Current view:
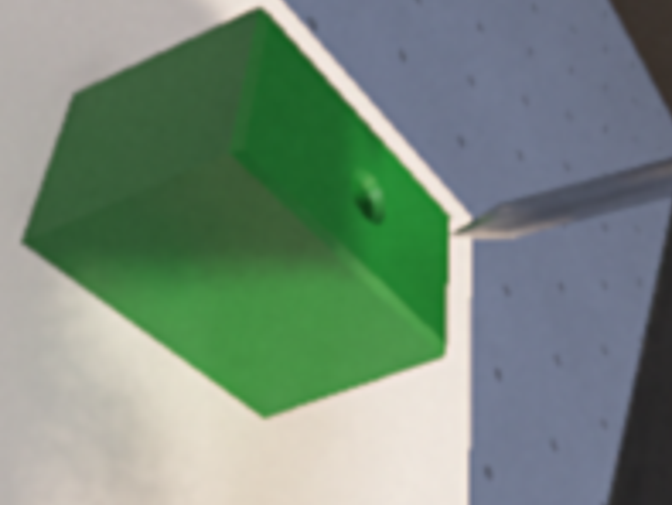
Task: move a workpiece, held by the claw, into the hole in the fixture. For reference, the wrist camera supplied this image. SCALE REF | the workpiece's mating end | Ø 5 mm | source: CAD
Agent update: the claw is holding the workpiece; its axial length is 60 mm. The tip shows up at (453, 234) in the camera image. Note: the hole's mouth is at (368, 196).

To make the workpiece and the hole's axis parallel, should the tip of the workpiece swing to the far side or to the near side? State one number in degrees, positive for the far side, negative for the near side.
3

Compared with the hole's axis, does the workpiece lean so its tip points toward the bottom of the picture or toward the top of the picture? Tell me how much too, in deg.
6 degrees up

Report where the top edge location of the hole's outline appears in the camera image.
(360, 176)

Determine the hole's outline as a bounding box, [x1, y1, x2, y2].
[355, 176, 380, 216]

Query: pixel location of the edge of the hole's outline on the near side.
(358, 199)

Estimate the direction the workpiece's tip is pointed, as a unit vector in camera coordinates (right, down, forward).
[-0.94, 0.24, 0.24]

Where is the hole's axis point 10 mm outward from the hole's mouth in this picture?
(432, 171)

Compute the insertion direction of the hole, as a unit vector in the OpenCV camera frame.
[-0.90, 0.33, 0.30]

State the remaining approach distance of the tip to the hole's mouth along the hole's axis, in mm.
9.1 mm

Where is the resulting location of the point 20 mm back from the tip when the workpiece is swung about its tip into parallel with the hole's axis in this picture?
(587, 184)

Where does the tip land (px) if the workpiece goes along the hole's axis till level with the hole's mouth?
(394, 256)
